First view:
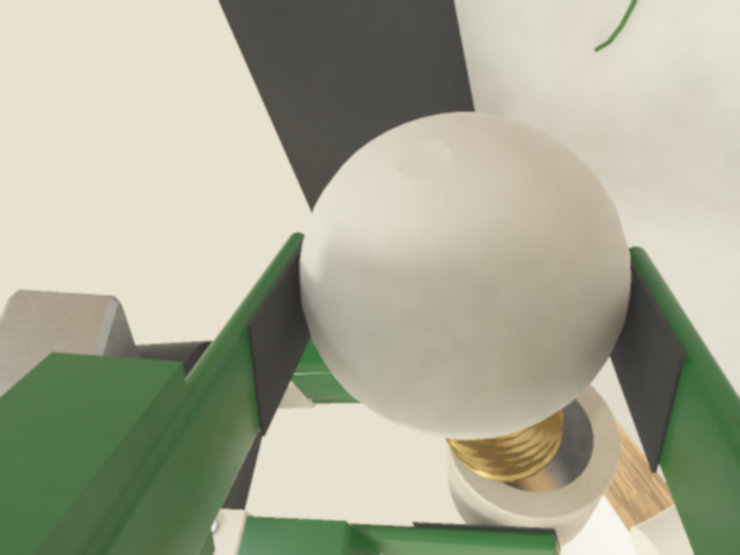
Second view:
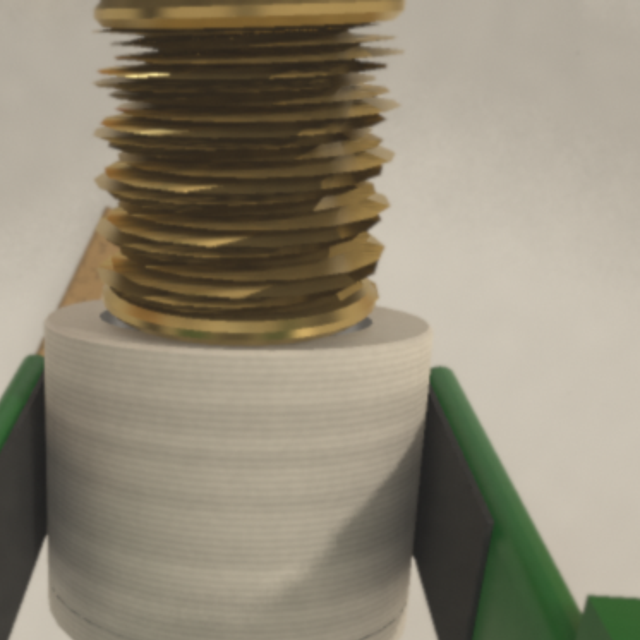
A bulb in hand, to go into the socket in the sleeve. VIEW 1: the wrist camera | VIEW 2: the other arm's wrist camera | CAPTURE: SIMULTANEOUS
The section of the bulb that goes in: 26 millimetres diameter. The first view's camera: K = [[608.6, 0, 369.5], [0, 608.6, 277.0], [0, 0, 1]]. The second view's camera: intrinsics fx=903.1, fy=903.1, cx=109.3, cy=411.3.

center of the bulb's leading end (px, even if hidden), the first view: (503, 426)
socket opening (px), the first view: (530, 431)
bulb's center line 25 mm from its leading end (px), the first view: (487, 372)
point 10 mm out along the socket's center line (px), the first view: (534, 412)
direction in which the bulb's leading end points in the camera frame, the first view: [0.29, 0.60, 0.75]
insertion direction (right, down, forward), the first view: [0.12, 0.60, 0.79]
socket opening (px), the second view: (233, 316)
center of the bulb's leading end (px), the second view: (236, 302)
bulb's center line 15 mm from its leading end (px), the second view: (241, 135)
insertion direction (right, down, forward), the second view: [0.00, 0.97, 0.25]
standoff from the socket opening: 2.2 mm
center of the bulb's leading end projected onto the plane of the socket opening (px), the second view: (235, 325)
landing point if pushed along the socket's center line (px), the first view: (503, 430)
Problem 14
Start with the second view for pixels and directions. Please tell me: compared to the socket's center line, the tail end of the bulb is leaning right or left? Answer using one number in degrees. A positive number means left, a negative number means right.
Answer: +0.3
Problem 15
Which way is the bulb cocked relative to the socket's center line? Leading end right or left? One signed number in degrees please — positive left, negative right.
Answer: -0.3
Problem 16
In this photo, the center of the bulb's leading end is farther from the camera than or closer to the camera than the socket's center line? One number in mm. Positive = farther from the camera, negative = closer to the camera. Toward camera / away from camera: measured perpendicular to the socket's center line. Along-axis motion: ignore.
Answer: -6.0
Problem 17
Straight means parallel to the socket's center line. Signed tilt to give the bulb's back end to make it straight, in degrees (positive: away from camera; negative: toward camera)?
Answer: +10.0°
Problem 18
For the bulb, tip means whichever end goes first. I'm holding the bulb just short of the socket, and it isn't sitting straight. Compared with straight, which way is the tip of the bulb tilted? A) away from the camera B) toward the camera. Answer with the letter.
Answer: A
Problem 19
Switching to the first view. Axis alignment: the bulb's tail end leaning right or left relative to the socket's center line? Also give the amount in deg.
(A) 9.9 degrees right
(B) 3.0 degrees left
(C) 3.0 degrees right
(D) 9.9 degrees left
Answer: D
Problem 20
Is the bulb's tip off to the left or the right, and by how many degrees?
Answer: The right, 9.9°
